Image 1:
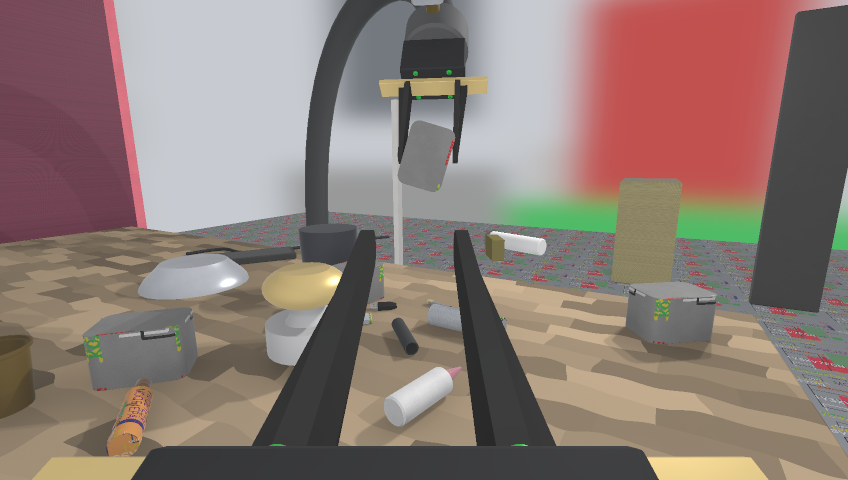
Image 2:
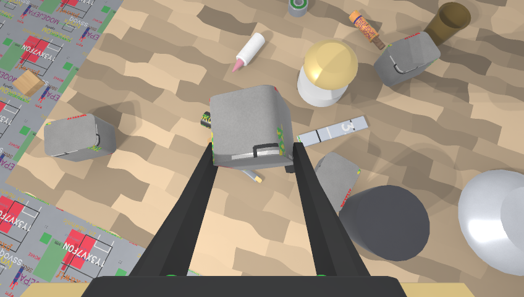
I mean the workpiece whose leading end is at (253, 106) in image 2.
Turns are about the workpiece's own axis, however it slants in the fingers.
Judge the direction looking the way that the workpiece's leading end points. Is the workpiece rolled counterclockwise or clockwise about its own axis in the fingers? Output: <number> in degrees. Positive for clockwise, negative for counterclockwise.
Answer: -16.7

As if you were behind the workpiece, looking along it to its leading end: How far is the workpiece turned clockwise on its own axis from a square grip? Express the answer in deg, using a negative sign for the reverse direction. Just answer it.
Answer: -16.7

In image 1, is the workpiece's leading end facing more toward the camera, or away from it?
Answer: Toward
